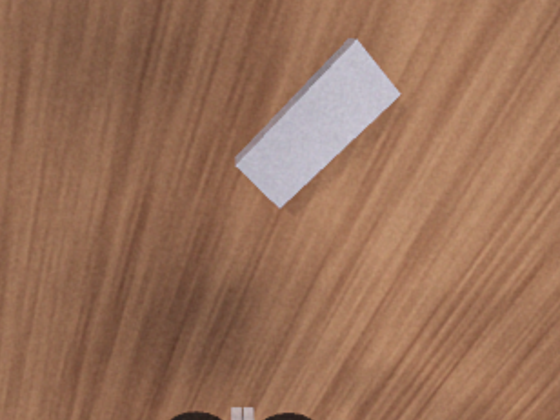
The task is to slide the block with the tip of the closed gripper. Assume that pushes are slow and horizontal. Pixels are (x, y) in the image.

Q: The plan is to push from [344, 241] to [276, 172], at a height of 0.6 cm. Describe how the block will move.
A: It slides, and turns clockwise by about 45° (seen from above).
